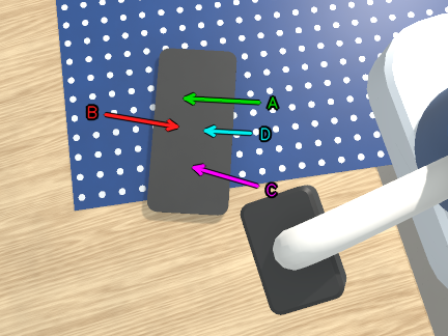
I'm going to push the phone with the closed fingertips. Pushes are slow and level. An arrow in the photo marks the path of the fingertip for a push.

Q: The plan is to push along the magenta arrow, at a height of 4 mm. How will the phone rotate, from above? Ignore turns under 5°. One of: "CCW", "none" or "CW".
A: CW
